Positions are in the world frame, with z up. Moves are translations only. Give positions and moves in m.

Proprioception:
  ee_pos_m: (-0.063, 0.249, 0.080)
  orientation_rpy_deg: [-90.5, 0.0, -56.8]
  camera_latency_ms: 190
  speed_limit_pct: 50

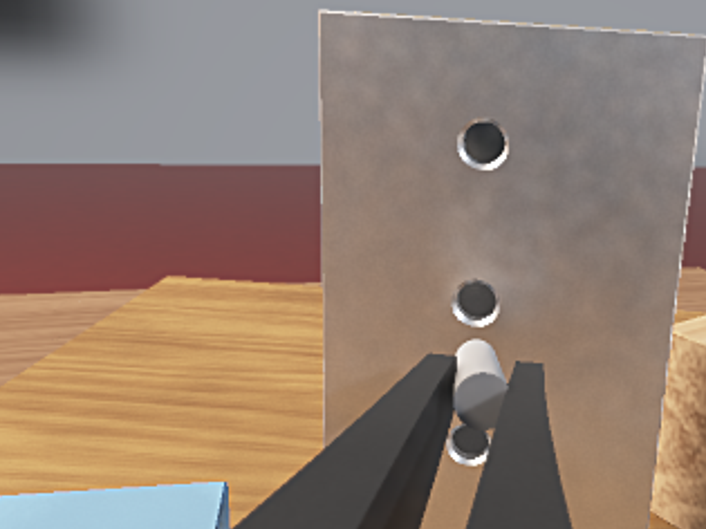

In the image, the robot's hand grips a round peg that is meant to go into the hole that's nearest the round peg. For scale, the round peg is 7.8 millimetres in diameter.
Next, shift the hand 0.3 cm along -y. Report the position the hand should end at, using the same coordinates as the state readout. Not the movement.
(-0.063, 0.246, 0.080)
